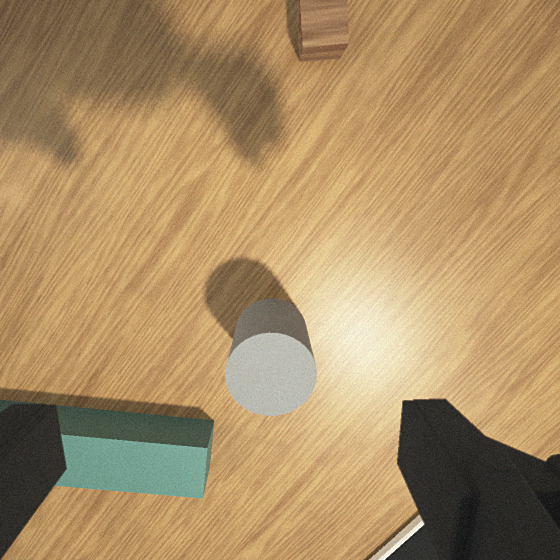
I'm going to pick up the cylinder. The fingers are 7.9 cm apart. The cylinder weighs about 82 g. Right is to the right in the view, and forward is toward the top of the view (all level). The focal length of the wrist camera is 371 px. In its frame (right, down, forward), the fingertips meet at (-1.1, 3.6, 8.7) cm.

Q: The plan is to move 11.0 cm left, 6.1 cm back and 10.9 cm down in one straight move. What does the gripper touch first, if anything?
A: Nothing
